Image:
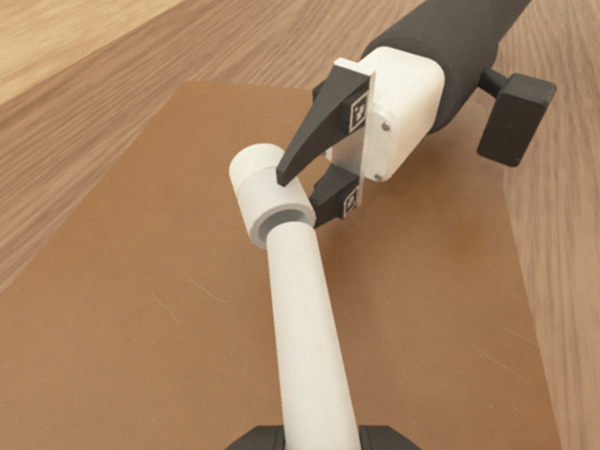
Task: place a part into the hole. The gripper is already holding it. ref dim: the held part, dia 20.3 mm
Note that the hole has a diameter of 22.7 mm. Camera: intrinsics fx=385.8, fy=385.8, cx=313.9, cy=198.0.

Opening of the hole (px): [283, 227]
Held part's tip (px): [291, 238]
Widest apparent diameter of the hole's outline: 52 px
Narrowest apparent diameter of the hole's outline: 32 px
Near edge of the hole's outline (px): [276, 212]
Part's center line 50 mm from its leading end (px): [309, 358]
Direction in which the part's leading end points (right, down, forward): [-0.16, -0.70, 0.70]
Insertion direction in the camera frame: [-0.35, -0.68, 0.64]
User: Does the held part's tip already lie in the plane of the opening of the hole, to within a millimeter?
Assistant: No
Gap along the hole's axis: 10.1 mm
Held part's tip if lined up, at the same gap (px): [290, 245]
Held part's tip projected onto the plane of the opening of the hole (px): [284, 220]
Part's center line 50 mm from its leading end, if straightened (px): [338, 352]
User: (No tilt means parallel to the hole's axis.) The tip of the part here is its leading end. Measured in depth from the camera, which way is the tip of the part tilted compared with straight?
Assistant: Away from the camera
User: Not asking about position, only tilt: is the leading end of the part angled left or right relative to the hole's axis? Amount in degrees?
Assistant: Right, 10.6°
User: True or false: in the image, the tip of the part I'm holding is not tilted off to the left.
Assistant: True
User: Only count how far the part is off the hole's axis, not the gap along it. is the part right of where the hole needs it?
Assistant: yes
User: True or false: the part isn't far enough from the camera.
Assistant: True
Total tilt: 11.2°
